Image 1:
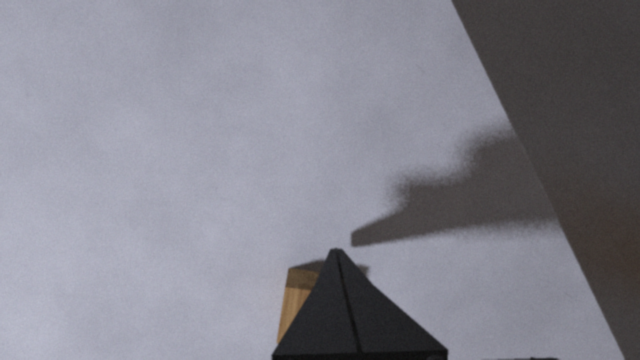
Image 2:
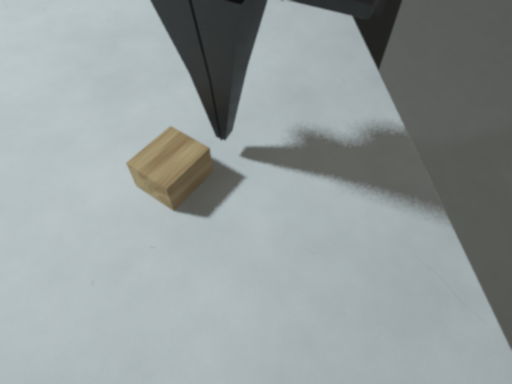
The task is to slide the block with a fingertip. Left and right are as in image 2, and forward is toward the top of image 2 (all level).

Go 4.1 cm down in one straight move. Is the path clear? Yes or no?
No
